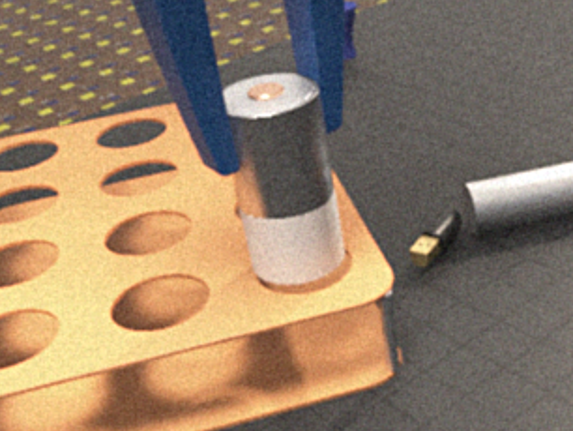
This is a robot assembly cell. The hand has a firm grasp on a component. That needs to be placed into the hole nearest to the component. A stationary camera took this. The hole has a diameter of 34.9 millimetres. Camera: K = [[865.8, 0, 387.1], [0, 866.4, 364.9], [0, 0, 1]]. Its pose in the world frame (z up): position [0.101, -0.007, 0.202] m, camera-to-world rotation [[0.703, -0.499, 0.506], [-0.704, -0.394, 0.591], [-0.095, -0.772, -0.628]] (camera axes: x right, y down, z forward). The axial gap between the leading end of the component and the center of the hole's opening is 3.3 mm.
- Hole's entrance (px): [304, 266]
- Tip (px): [298, 258]
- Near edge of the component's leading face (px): [303, 283]
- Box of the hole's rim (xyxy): [255, 241, 351, 294]
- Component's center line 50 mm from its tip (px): [272, 126]
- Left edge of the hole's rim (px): [255, 275]
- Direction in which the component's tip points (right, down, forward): [0.10, 0.77, 0.63]
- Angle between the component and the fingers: 0 deg
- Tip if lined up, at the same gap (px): [302, 258]
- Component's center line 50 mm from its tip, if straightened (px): [273, 126]
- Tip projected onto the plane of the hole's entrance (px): [300, 266]
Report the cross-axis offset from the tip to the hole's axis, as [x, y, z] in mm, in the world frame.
[0.9, -1.2, 0.0]
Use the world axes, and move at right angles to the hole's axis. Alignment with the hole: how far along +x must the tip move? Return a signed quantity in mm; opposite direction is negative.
1
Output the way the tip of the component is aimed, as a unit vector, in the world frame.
[0.01, 0.00, -1.00]
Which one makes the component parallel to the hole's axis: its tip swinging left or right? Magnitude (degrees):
0 deg
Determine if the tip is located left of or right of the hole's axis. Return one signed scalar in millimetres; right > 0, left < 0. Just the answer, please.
-1
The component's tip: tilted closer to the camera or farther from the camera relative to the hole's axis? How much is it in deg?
0 deg
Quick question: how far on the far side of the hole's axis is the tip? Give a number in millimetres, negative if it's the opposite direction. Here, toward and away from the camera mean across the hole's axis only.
0
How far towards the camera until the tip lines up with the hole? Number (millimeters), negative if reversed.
0
